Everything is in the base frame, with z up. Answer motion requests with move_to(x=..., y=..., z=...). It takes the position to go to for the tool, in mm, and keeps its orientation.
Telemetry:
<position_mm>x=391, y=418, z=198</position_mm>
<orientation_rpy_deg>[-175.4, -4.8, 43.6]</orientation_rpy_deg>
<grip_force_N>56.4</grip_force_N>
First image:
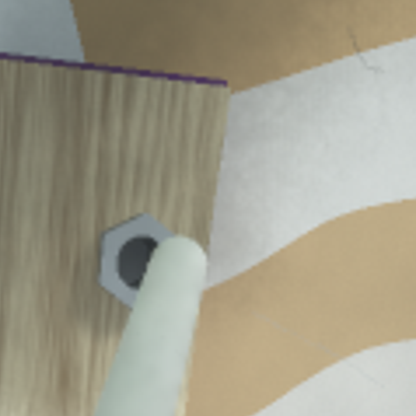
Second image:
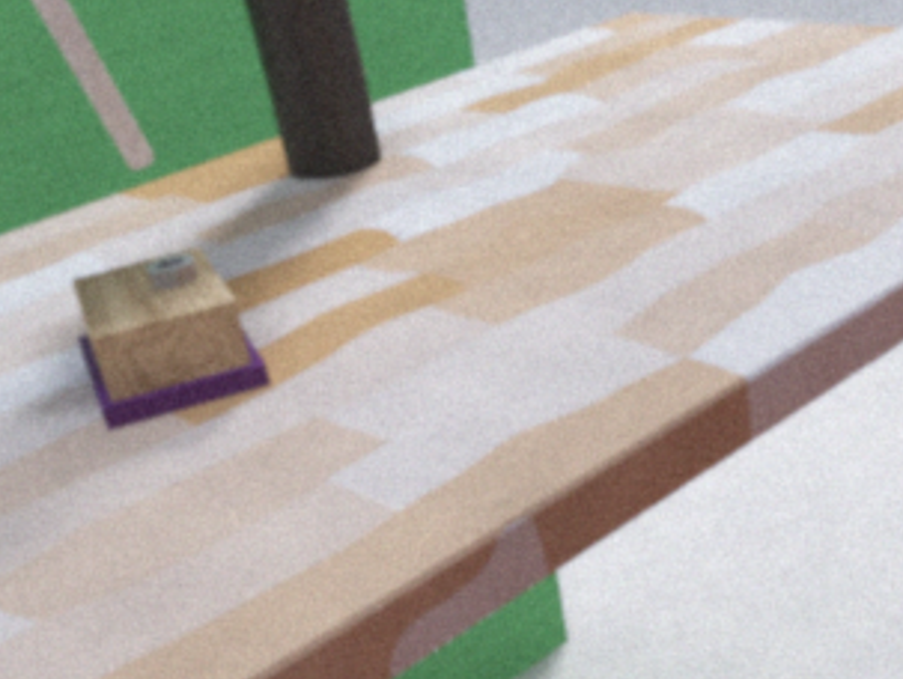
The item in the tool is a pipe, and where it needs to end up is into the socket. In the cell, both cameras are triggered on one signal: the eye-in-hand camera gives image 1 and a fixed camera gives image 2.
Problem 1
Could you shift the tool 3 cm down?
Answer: move_to(x=391, y=418, z=168)
